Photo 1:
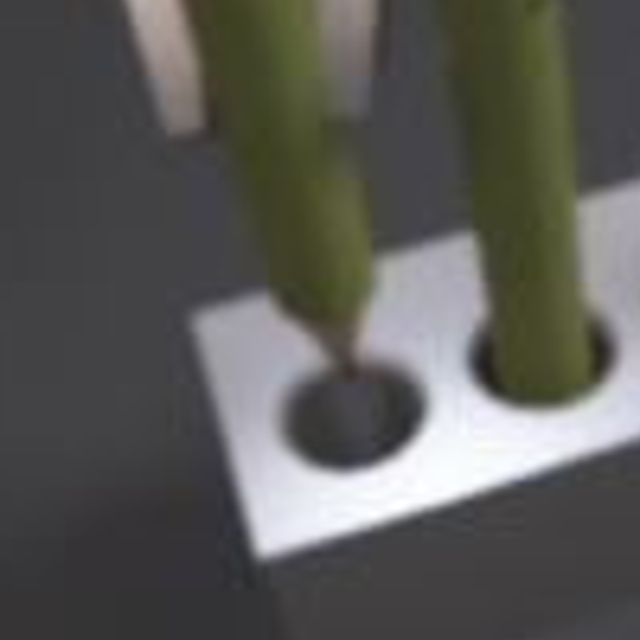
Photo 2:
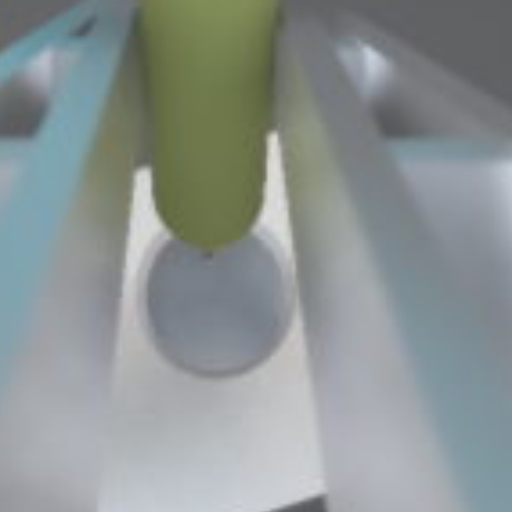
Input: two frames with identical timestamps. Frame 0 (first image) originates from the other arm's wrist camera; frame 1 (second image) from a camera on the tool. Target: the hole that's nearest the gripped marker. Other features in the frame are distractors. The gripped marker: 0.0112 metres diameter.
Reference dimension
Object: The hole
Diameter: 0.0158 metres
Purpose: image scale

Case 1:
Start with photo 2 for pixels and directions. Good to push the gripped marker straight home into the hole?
Yes. It's lined up and straight, so guide it straight in.
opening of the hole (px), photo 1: (353, 410)
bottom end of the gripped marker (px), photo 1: (348, 373)
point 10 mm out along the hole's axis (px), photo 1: (338, 355)
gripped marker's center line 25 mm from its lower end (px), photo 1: (305, 217)
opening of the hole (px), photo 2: (215, 288)
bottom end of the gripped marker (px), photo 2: (208, 252)
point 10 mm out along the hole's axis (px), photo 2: (215, 251)
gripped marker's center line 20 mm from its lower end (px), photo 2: (208, 164)
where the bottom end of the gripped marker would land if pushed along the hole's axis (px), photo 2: (209, 281)
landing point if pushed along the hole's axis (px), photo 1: (359, 415)
